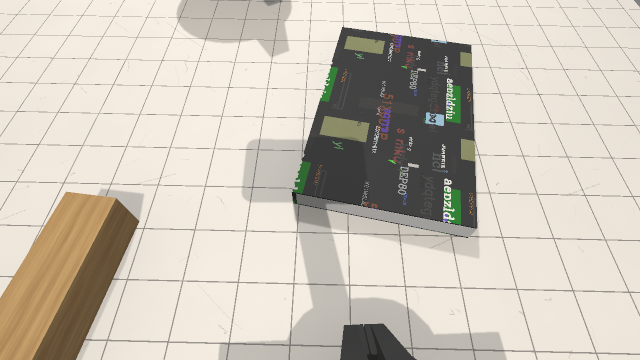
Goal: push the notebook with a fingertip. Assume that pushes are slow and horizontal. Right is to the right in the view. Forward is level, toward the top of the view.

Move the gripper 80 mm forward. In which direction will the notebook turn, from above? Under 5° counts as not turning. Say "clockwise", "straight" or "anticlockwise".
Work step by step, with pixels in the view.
The push goes from (363, 334) to (352, 163).
In the view, it goes mostly up.
The center of mass is at (393, 113).
The push's line passes left of the center of mass.
Pushing up, left of the center of mass, turns it clockwise.
Answer: clockwise
